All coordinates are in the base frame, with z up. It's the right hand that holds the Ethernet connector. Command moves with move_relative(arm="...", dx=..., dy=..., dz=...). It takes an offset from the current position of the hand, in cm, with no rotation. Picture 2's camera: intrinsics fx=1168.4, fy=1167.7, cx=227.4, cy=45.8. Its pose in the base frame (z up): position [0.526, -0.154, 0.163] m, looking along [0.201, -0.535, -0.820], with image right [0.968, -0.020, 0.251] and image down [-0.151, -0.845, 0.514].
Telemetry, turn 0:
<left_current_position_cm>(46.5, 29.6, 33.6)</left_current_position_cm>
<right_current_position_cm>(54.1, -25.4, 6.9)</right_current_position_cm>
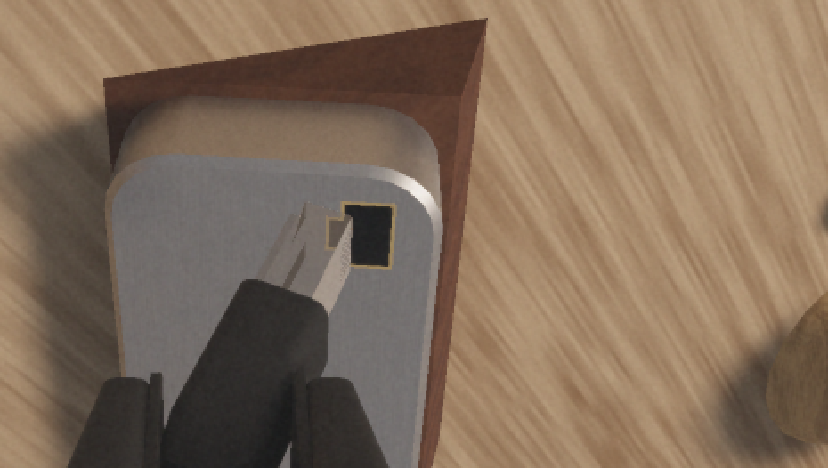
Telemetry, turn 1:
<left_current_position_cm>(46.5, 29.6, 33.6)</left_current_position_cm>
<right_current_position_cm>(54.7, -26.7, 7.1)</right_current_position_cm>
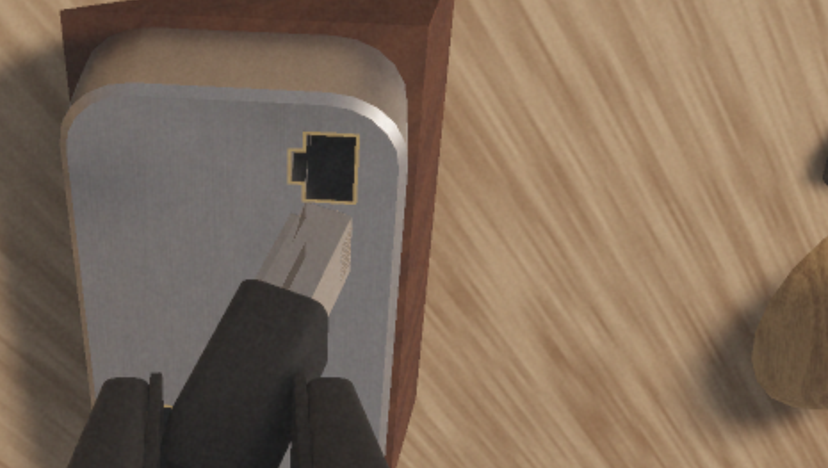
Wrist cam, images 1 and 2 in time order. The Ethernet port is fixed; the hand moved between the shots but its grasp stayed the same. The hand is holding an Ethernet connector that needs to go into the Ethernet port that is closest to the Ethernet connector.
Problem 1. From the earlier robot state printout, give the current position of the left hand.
(46.5, 29.6, 33.6)
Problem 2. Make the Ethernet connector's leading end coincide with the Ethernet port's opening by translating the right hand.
move_relative(arm="right", dx=0.6, dy=-0.2, dz=-1.7)
